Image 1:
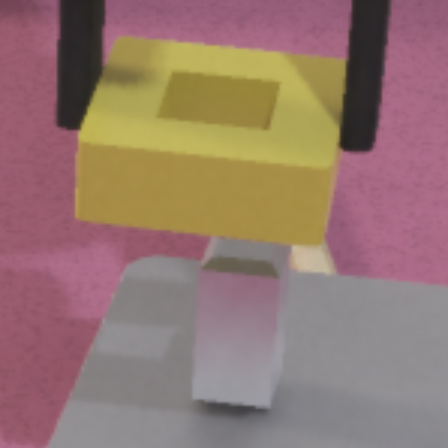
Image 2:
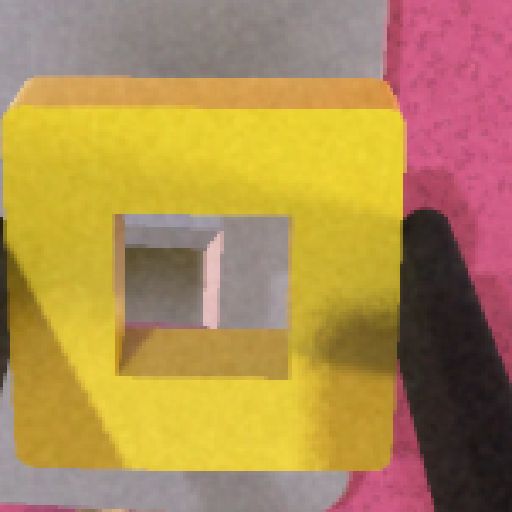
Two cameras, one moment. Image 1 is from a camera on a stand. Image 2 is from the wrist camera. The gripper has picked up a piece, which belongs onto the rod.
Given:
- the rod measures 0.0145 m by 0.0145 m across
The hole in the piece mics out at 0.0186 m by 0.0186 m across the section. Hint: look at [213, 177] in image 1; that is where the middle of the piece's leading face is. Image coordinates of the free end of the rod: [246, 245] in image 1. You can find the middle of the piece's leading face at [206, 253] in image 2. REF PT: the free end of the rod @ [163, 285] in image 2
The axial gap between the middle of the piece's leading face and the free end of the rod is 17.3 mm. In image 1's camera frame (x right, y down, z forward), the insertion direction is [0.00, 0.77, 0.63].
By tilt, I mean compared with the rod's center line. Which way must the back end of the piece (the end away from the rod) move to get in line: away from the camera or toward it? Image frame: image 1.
Away from the camera

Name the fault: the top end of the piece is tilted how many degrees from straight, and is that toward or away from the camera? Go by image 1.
2 degrees toward the camera

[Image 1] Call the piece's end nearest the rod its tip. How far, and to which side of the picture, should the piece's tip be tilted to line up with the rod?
2° to the right

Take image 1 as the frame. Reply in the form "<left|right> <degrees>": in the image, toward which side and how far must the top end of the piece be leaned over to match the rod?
left 2

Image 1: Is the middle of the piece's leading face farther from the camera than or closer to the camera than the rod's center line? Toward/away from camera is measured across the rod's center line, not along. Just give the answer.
Closer

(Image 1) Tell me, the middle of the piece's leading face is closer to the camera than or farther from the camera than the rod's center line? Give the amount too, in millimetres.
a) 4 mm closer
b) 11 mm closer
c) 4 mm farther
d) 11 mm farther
b

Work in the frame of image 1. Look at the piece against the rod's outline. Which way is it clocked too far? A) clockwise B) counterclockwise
B

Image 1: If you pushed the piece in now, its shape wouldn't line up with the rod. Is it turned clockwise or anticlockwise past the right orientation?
It's turned anticlockwise past it.

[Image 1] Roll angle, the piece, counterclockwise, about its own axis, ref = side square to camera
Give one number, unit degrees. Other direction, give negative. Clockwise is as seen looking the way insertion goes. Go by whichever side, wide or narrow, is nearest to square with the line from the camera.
-5
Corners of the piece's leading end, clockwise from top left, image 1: [112, 111], [345, 137], [322, 249], [72, 221]
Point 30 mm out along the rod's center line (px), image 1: [256, 81]
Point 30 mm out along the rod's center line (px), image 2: [156, 390]
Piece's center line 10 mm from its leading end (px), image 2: [203, 284]
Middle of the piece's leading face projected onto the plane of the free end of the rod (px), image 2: [205, 203]
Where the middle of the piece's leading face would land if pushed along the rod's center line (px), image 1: [207, 271]

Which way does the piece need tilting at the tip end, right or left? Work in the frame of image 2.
Left
